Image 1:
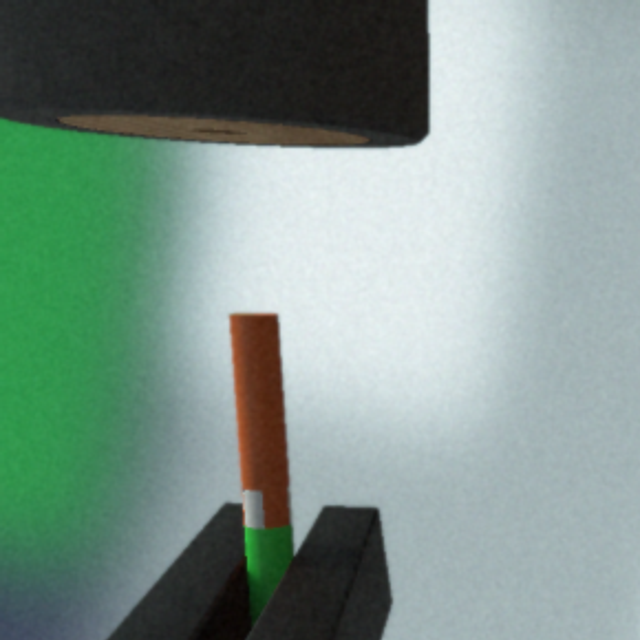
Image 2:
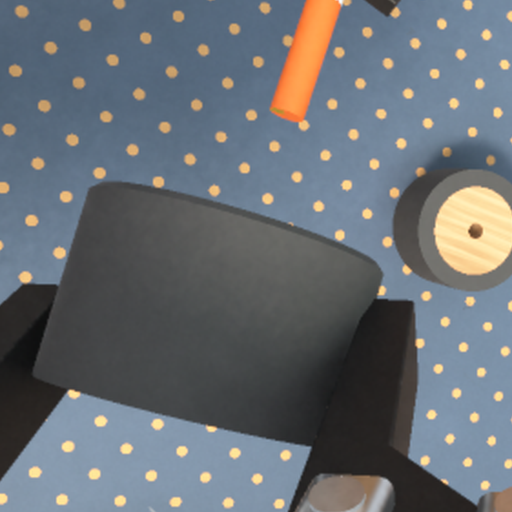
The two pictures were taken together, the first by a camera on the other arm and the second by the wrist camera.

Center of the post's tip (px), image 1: [254, 313]
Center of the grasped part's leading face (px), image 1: [220, 131]
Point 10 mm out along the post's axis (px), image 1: [245, 189]
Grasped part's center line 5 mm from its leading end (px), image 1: [217, 65]
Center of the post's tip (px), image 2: [286, 114]
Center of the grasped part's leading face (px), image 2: [243, 228]
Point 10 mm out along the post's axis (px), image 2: [259, 195]
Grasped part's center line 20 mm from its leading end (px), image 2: [193, 401]
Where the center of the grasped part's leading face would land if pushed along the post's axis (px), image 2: [282, 110]
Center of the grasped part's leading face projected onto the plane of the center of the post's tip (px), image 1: [233, 314]
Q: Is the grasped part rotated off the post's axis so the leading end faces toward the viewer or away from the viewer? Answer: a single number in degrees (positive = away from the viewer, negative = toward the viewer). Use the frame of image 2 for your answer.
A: -1
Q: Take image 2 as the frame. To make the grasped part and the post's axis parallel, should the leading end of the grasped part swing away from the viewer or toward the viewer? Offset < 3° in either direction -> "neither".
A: neither
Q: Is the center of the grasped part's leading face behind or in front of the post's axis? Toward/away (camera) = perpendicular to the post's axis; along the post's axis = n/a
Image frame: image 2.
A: In front
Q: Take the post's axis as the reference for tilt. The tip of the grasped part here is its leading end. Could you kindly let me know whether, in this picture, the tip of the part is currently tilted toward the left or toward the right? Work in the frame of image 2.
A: The tip is tilted toward the left.
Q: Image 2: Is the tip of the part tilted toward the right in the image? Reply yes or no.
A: no
